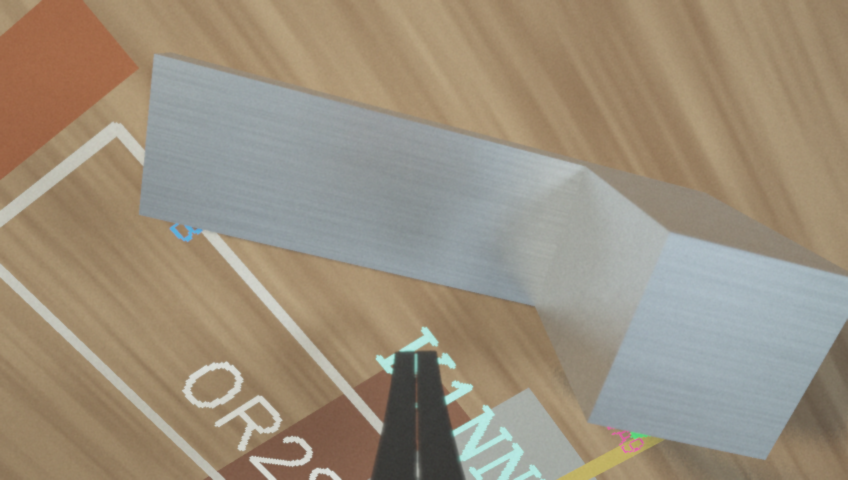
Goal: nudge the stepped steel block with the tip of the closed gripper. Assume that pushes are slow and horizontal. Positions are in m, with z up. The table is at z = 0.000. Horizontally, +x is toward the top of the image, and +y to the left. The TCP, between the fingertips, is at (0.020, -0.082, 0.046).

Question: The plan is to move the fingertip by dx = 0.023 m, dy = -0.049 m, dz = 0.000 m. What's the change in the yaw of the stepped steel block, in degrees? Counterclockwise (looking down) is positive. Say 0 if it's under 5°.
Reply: 0

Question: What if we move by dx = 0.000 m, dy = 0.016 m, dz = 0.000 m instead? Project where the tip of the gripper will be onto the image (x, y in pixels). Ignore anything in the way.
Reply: (345, 361)

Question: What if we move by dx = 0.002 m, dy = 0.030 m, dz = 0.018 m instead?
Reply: (262, 402)

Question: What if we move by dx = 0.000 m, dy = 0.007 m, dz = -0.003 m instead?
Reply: (386, 352)

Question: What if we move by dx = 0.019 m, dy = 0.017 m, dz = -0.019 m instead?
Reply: (346, 252)

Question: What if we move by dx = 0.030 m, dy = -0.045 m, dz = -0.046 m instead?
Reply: (569, 181)

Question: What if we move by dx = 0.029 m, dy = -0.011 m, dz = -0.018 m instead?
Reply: (458, 212)
